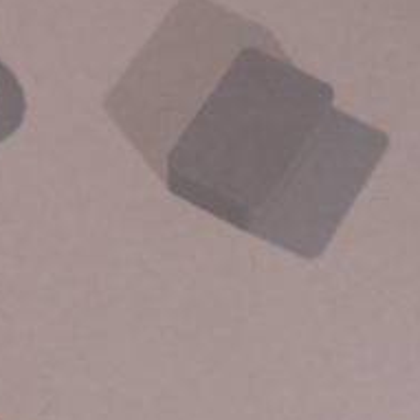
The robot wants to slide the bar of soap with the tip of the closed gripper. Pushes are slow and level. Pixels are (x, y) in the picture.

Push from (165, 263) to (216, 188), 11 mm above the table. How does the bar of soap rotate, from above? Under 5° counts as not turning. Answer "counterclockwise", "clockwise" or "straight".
straight
